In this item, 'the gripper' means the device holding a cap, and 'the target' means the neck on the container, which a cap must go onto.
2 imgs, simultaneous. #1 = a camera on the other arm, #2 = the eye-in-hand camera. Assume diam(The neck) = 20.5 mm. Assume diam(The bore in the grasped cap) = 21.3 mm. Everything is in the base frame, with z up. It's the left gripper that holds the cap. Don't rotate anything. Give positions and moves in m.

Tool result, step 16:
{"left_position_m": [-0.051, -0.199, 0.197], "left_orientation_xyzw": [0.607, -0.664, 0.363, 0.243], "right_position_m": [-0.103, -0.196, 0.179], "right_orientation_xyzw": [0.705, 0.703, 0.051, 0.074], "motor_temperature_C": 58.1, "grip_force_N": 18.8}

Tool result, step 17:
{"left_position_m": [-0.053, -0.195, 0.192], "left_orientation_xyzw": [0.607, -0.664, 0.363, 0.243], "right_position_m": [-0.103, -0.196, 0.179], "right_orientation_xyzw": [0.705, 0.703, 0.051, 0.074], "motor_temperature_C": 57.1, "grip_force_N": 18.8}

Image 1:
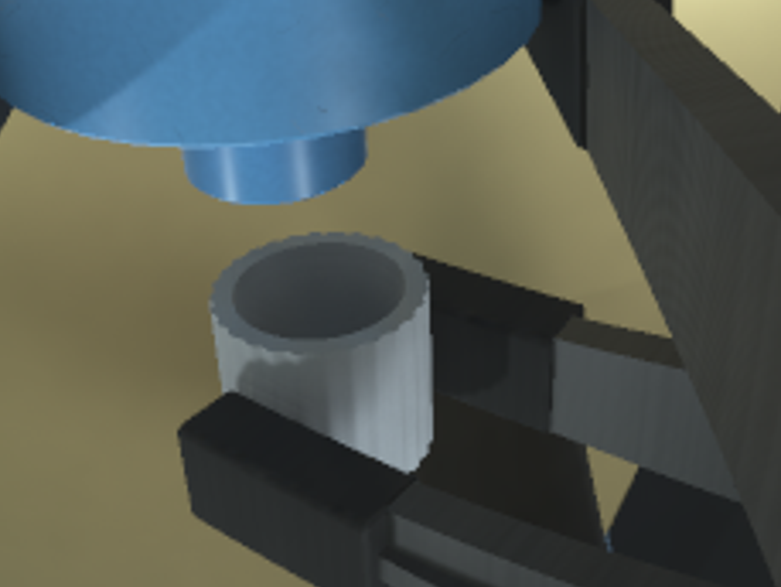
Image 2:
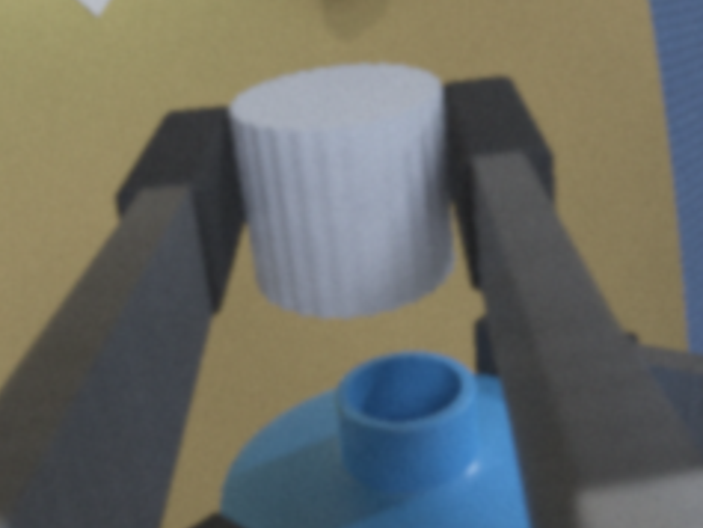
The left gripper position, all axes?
[-0.053, -0.195, 0.192]
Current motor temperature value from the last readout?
57.1 C
